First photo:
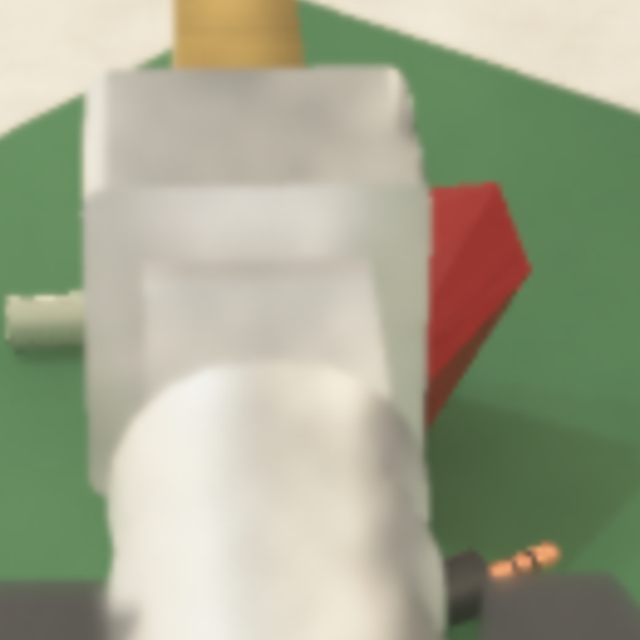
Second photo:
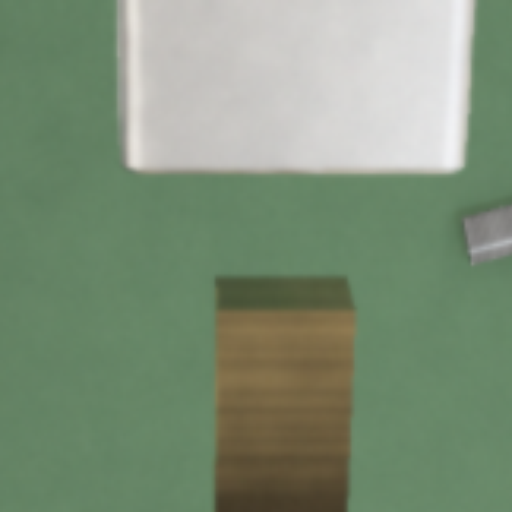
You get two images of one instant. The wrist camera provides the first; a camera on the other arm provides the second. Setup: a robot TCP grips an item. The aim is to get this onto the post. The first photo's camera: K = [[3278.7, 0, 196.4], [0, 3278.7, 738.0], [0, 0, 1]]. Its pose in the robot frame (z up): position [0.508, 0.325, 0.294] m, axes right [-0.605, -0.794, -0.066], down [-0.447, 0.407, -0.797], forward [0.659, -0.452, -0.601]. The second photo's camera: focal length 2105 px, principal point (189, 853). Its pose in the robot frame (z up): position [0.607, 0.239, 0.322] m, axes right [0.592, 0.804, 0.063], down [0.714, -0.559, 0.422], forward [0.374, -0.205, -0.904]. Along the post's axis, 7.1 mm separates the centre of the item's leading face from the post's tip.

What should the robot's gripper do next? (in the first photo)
It's lined up and straight, so guide it straight on.
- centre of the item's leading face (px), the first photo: (246, 216)
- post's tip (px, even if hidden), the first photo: (242, 157)
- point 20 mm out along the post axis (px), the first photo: (254, 329)
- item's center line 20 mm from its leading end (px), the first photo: (260, 402)
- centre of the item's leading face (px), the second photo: (286, 141)
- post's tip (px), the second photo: (283, 293)
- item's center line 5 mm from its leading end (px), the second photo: (288, 27)
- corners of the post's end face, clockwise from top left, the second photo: (215, 275), (346, 275), (355, 311), (216, 311)
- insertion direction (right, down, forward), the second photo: [0.00, 0.87, 0.49]
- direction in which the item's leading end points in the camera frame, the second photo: [0.00, 0.87, 0.49]
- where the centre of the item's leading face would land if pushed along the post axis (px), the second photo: (283, 292)
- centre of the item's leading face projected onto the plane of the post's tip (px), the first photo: (242, 159)
